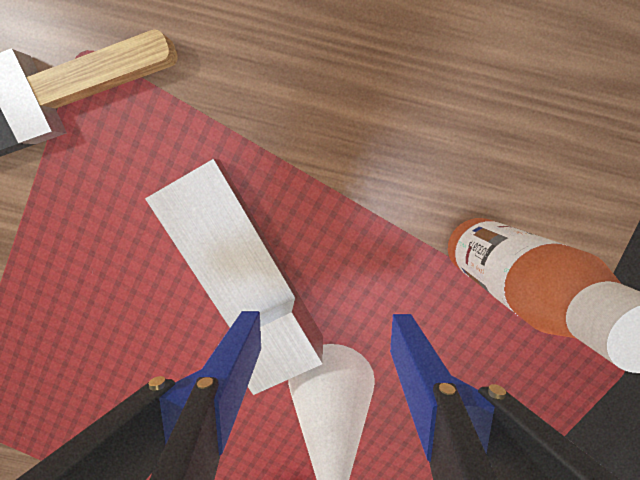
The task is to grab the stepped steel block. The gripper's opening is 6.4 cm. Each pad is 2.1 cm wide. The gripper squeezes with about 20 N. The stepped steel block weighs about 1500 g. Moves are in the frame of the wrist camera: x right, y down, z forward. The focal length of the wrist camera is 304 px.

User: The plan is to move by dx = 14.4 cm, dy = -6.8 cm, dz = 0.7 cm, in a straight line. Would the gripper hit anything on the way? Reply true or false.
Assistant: true

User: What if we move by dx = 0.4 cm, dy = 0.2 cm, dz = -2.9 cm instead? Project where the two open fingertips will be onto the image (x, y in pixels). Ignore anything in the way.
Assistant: (257, 356) and (419, 360)

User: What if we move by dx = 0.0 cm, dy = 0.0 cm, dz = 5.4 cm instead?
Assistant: (276, 306) and (372, 308)

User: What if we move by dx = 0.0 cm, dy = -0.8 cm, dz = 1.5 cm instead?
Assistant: (265, 307) and (385, 309)

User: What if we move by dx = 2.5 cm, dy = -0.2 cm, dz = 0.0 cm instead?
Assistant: (312, 327) and (443, 329)

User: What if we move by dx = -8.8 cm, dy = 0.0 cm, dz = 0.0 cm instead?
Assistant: (81, 330) and (210, 333)

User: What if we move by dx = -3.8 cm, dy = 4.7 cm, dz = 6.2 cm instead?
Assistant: (223, 372) and (315, 374)

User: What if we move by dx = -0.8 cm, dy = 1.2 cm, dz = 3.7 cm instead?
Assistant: (260, 332) and (364, 334)

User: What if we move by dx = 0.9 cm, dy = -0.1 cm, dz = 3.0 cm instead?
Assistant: (285, 313) and (394, 315)
